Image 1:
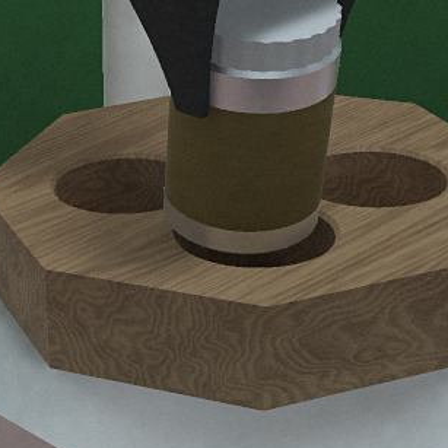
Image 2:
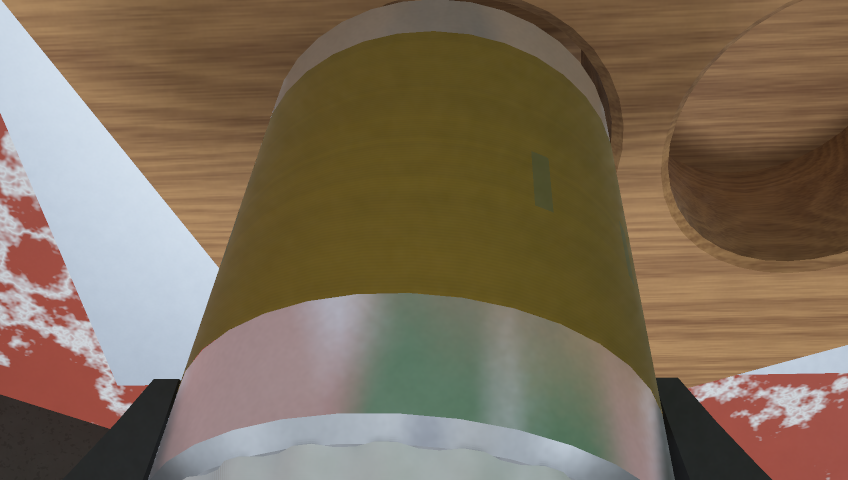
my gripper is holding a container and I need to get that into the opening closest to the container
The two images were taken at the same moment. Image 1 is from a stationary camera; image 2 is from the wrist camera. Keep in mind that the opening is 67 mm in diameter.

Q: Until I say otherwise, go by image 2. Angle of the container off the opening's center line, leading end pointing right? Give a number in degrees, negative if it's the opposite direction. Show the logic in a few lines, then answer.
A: Leading end at [438, 146]
50 mm back along its center line: [423, 350]
If it were straight, that would be at [441, 321]
The difference has a component of 19.6 px left
At about 6.66 px/mm, that's 19.6 / 6.66 = 2.9 mm
Its rear end leans asin(2.9 / 50) = 3° that way, so its leading end points right
Answer: 3
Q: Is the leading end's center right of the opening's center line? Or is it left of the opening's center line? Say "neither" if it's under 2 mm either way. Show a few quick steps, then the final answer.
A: Leading end at [438, 146], opening at [454, 154]
Gap along the axis ≈ 7.0 mm
Pushed straight in, it lands at [437, 129]
Its miss has a component of 15.8 px left
Scale that way ≈ 4.75 px/mm
Offset = 15.8 / 4.75 = 3.3 mm
Answer: Left
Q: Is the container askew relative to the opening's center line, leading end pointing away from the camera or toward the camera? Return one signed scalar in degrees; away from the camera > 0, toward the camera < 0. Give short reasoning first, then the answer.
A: Leading end at [438, 146]
50 mm back along its center line: [423, 350]
If it were straight, that would be at [441, 321]
The difference has a component of 31.3 px away from the camera
At about 4.73 px/mm, that's 31.3 / 4.73 = 6.6 mm
Its rear end leans asin(6.6 / 50) = 8° that way, so its leading end points toward the camera
Answer: -8
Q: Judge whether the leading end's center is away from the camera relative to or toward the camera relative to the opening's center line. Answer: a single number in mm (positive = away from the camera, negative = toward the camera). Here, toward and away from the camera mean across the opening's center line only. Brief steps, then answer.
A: Image 2: leading end at [438, 146], opening at [454, 154]
Image 1: leading end at [239, 214], opening at [256, 230]
Let g be the gap along the axis, d the offset away from image 2's camera, and s the offset to the right in image 2
s ≈ -3.3 mm
In image 2 it looks -1.9 mm out along the axis: 0.52 g + 0.85 d + 0.02 s = -1.9
In image 1 it looks 7.0 mm out along the axis: 0.9 g - 0.27 d + 0.33 s = 7.0
Solving: g = 7.0 mm, d = -6.5 mm
Answer: -6.5
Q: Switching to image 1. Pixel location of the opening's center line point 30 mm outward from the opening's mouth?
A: [258, 165]
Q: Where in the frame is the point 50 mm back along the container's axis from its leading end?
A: [250, 109]
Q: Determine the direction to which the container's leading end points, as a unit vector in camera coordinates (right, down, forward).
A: [0.02, 0.77, 0.63]
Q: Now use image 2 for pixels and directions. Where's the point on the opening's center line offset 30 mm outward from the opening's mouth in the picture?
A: [459, 241]
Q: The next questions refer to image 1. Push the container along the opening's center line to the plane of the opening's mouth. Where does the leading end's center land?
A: [239, 229]
